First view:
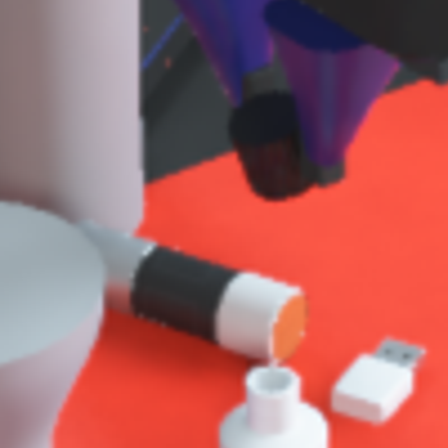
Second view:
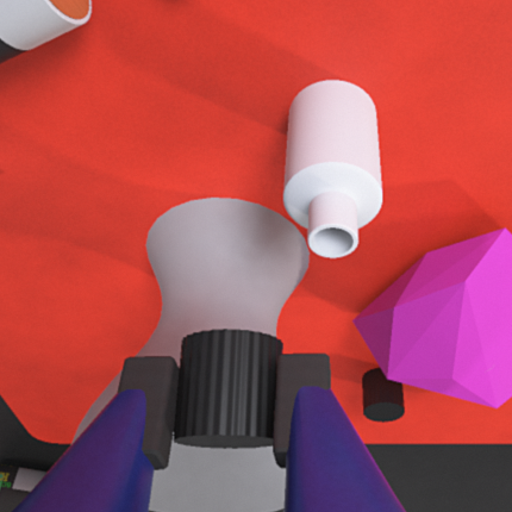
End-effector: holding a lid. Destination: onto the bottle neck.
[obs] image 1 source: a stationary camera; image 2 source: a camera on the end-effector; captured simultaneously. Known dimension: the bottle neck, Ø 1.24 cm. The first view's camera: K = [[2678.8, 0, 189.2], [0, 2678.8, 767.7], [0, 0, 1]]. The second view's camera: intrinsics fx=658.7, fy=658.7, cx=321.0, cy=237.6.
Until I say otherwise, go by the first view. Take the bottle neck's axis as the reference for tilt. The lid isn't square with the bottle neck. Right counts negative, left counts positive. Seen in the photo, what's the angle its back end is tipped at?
15°
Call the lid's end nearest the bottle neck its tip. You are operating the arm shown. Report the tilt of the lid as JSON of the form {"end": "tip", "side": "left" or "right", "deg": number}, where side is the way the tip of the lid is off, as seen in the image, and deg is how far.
{"end": "tip", "side": "right", "deg": 15}
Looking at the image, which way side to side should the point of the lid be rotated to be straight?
Left
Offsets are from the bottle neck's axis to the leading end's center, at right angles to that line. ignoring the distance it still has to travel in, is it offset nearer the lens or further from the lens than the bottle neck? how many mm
further from the lens, 25.0 mm
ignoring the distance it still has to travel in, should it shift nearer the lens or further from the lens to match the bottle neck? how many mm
nearer the lens, 25.0 mm
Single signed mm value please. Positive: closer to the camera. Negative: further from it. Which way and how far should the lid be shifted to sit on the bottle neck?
25.0
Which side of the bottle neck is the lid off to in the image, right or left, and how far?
Right, 4.2 mm
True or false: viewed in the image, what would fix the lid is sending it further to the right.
False
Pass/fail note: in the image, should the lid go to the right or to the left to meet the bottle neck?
To the left
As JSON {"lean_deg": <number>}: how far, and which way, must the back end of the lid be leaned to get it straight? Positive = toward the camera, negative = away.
{"lean_deg": -11}
